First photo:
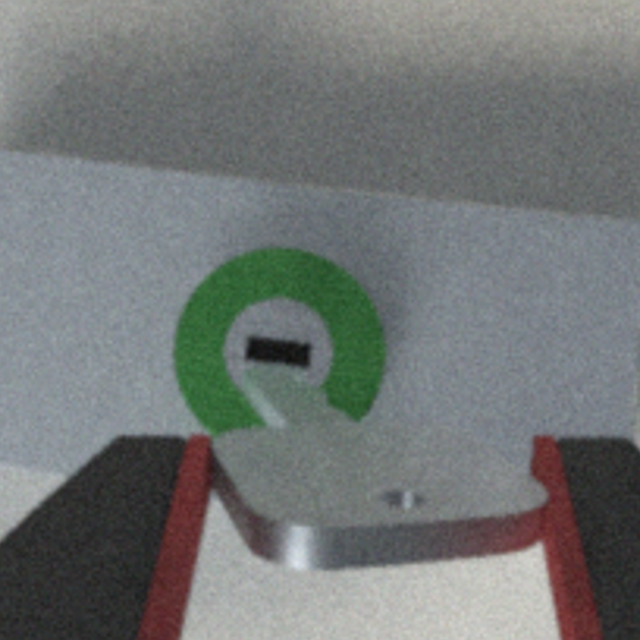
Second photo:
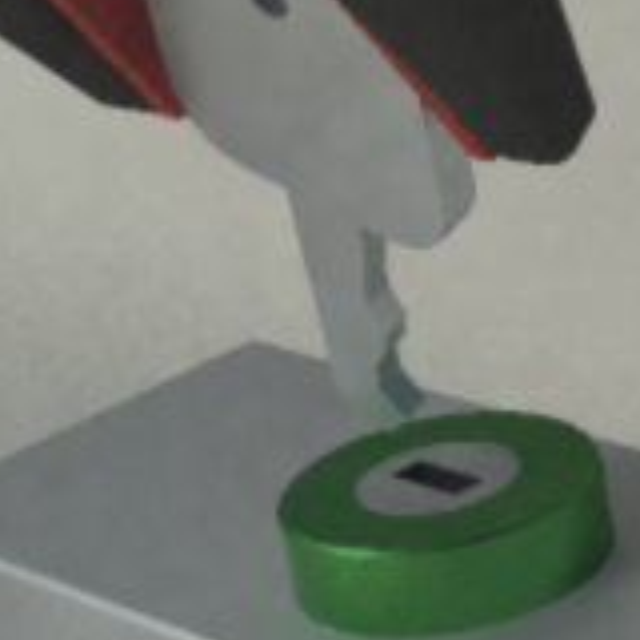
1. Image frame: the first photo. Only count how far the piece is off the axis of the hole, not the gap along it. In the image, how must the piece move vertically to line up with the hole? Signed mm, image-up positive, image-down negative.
+3.4 mm

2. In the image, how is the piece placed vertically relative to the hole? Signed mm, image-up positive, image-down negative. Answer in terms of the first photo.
-3.4 mm

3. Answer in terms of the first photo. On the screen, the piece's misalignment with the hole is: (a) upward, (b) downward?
(b) downward

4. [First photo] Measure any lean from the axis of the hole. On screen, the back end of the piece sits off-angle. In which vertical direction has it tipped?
Down

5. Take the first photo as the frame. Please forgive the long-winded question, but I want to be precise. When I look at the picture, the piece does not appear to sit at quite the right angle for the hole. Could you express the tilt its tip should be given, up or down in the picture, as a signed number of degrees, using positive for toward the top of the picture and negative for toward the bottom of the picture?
-19°

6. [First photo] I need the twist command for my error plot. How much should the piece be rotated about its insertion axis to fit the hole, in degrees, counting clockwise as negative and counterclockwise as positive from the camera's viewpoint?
-6°

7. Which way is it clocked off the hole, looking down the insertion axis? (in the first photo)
Counterclockwise

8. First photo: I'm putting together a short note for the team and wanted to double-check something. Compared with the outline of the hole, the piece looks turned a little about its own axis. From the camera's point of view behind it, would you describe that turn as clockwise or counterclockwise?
Counterclockwise

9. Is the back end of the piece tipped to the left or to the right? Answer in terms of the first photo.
right
